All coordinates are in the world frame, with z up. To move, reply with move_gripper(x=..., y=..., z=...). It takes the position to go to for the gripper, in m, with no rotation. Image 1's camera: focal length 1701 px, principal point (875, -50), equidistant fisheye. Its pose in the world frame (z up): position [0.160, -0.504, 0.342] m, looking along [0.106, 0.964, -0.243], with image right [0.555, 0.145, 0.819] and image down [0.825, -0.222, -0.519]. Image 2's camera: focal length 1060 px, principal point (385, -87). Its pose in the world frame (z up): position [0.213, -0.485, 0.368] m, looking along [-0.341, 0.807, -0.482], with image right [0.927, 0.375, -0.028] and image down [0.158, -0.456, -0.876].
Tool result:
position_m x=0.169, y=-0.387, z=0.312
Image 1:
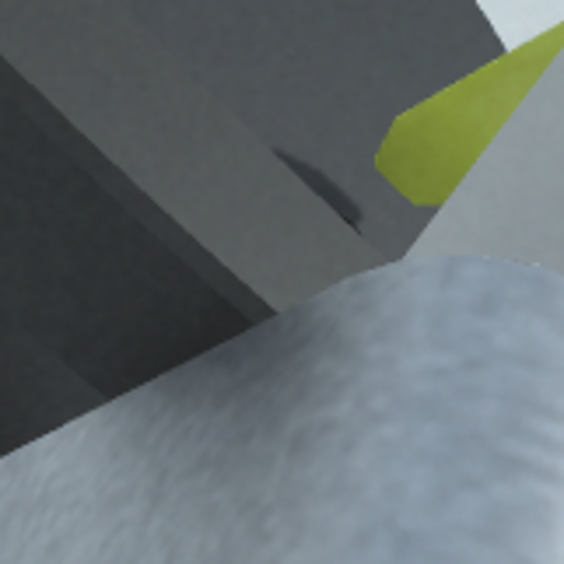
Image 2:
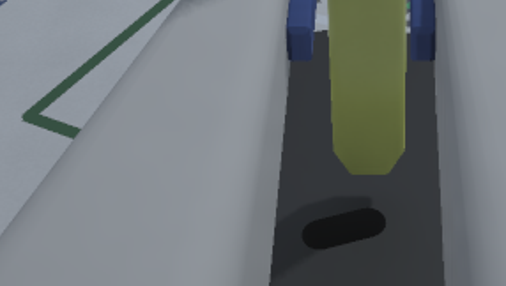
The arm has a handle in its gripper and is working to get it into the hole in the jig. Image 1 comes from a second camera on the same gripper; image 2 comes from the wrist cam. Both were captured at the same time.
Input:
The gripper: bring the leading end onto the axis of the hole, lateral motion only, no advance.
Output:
move_gripper(x=0.168, y=-0.394, z=0.312)
